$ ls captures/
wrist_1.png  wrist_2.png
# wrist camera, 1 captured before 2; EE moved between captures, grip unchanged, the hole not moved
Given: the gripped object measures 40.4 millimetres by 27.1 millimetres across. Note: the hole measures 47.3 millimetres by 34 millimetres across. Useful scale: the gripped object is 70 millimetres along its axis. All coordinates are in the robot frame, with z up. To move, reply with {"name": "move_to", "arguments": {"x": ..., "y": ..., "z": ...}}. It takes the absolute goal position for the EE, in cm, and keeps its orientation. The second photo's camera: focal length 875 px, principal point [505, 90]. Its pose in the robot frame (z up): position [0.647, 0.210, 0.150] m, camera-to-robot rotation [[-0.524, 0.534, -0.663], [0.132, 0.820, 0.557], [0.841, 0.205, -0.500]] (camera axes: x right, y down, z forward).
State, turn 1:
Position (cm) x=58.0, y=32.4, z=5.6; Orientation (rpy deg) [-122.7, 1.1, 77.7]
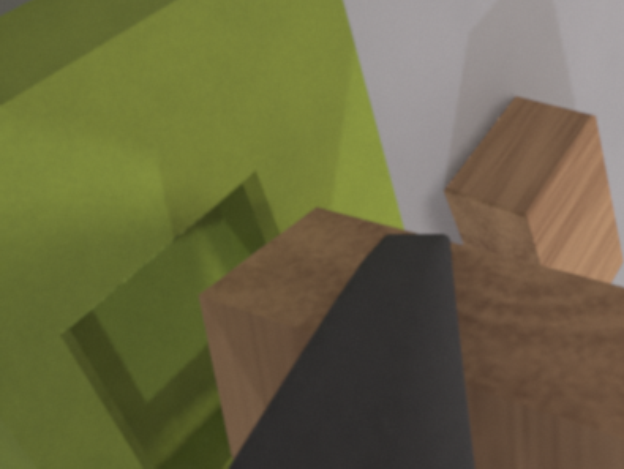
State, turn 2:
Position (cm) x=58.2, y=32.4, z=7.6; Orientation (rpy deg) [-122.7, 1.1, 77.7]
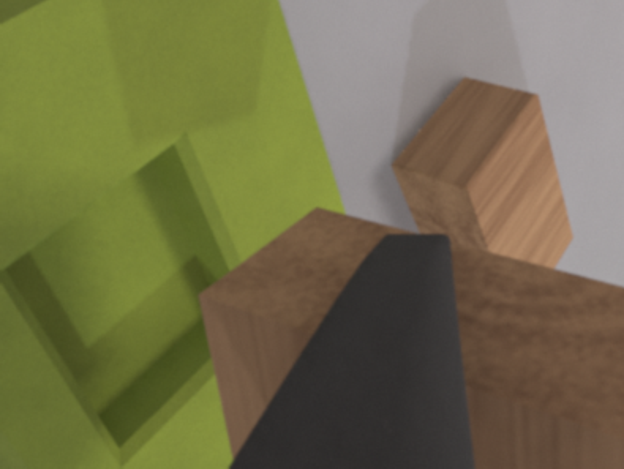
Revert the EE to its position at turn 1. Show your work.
Now at x=58.2, y=32.4, z=7.6
Move by x=-0.2, y=0.0, z=-2.0
x: 58.2 - 0.2 = 58.0
y: 32.4 + 0.0 = 32.4
z: 7.6 - 2.0 = 5.6
Answer: {"name": "move_to", "arguments": {"x": 58.0, "y": 32.4, "z": 5.6}}

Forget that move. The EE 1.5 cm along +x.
{"name": "move_to", "arguments": {"x": 59.7, "y": 32.4, "z": 7.6}}

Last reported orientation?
[-122.7, 1.1, 77.7]
